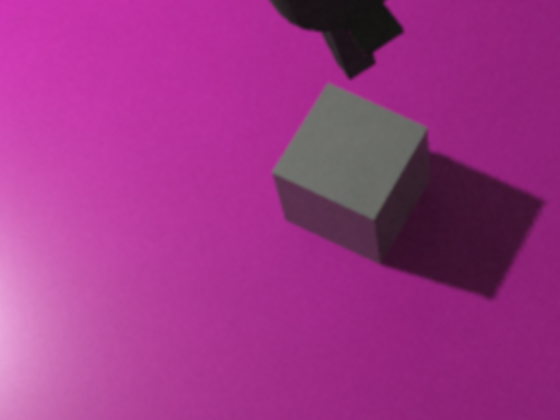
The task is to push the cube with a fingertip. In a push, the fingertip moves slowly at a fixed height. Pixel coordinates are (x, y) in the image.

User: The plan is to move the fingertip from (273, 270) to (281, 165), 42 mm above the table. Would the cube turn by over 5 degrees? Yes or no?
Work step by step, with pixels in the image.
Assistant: In the image, it goes mostly up.
The center of mass is at (354, 175). Projected to the push's height, it's at (353, 165).
The push's line passes left of the center of mass.
Pushing up, left of the center of mass, turns it clockwise.
Answer: Yes
